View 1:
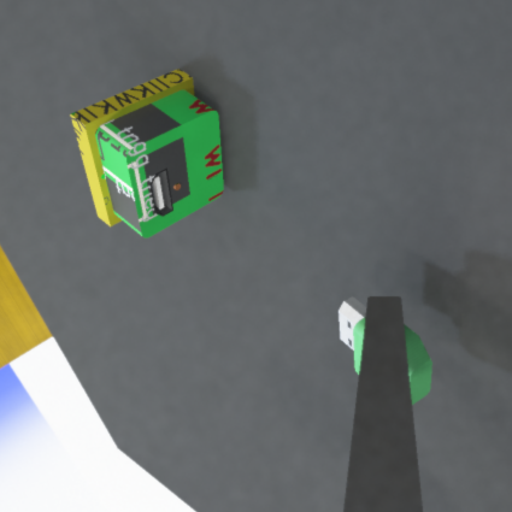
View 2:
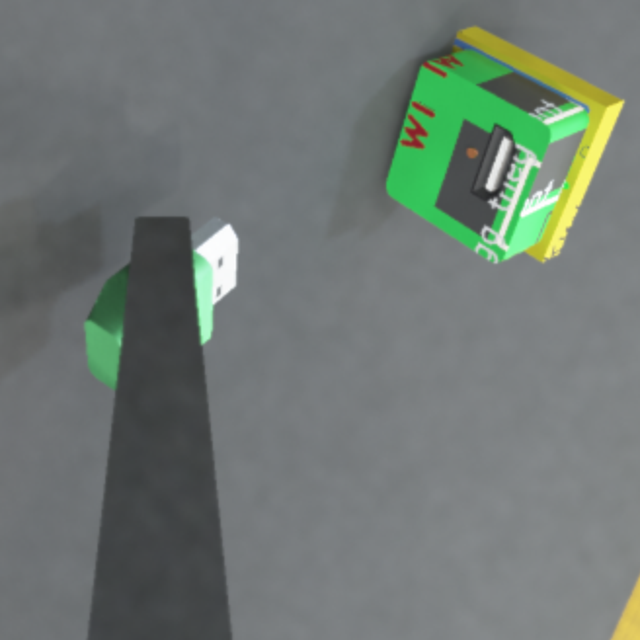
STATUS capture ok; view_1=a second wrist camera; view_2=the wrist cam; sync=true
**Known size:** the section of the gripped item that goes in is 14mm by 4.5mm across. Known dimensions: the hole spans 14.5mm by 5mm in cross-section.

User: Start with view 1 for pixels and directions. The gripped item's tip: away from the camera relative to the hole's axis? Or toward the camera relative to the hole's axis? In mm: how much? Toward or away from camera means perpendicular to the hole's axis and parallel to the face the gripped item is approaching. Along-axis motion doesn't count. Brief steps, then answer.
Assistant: View 1: tip at [346, 320], hole at [161, 194]
View 2: tip at [225, 255], hole at [495, 165]
Let g be the gap along the axis, d the offset away from view 1's camera, and s the offset downward in view 1
s ≈ -3.2 mm
In view 1 it looks 52.4 mm out along the axis: 0.77 g + 0.64 d + 0.01 s = 52.4
In view 2 it looks -3.4 mm across the axis (down is positive): -0.96 d + 0.28 s = -3.4
Solving: g = 65.9 mm, d = 2.6 mm
=> Away, 2.6 mm
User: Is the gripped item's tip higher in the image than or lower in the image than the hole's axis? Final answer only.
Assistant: Higher
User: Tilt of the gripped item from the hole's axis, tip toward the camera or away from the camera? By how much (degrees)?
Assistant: Away, 14°
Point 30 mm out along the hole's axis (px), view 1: [235, 251]
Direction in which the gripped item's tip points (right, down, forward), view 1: [-0.66, -0.52, 0.55]
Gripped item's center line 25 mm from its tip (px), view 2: [115, 347]
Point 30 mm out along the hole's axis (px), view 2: [393, 208]
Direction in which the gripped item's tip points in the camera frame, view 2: [0.66, -0.52, 0.55]
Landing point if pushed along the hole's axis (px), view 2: [478, 153]
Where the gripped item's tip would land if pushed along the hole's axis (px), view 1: [173, 189]
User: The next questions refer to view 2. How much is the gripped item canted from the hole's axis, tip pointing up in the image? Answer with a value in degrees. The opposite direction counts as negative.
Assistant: 14
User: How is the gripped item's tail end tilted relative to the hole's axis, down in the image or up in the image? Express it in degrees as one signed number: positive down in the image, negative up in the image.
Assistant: 14
